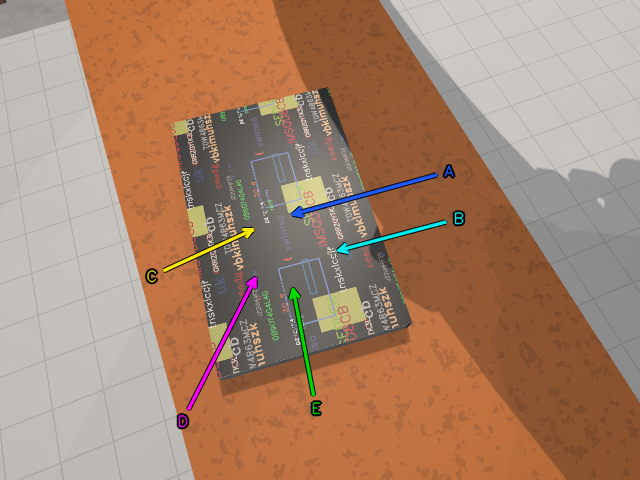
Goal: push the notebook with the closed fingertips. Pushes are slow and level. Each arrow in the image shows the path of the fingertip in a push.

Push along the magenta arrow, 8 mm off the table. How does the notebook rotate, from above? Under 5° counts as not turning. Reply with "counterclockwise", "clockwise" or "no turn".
counterclockwise
